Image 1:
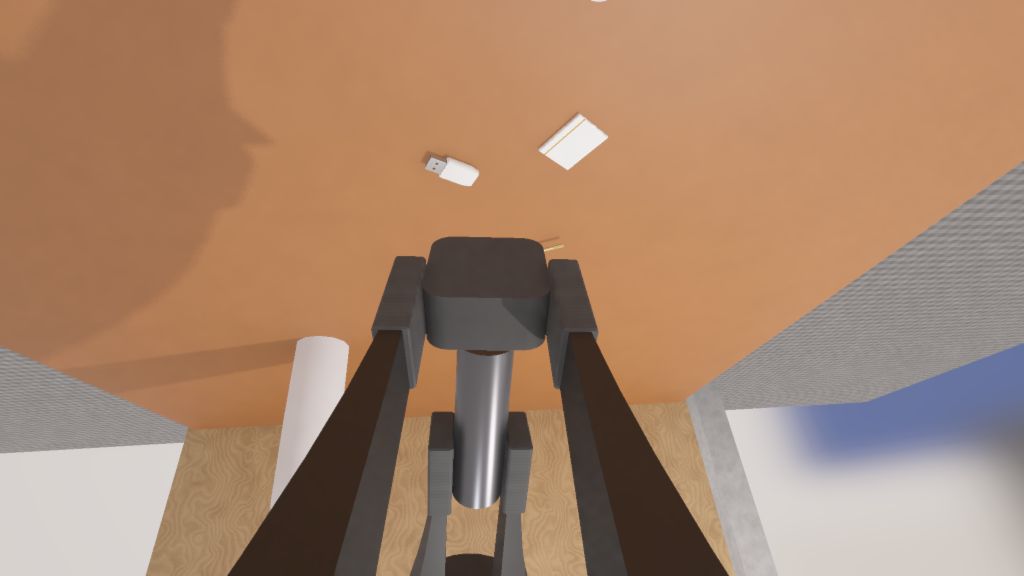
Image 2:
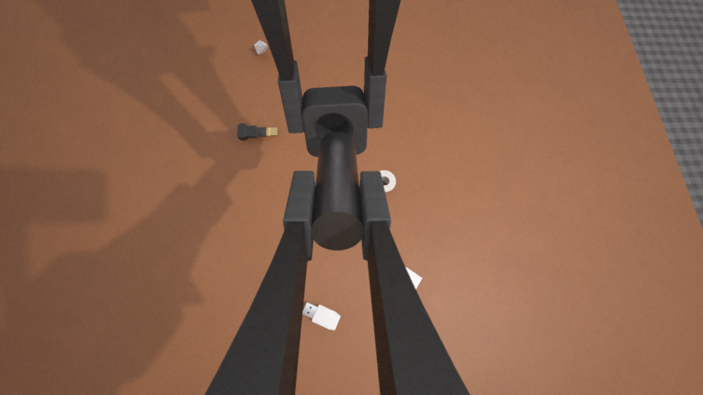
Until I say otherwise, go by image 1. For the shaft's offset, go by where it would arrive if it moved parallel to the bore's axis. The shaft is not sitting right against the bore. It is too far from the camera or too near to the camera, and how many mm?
Too far from the camera, by 2.7 mm.
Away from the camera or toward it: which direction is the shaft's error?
Away from the camera.
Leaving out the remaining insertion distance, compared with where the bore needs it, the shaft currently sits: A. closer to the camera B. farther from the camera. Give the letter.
B
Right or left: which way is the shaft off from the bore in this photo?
It's off to the right.
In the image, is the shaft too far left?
No
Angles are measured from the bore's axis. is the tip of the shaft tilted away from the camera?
yes
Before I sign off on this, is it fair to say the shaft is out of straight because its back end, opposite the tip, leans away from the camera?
No
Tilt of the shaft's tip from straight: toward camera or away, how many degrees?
Away, 11°
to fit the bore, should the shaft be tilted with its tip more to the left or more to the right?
left
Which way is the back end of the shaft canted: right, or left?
It's canted left.
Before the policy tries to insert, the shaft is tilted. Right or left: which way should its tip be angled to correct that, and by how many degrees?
Left, 3 degrees
